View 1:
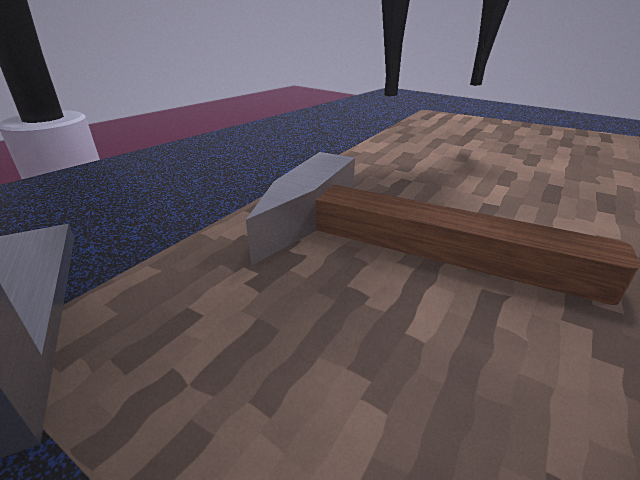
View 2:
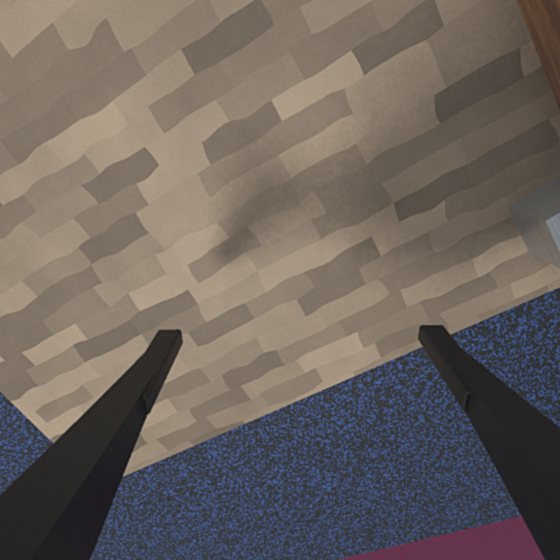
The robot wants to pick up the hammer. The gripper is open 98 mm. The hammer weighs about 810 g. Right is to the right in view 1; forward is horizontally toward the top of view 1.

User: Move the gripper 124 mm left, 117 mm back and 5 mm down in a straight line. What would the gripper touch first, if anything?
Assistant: Nothing
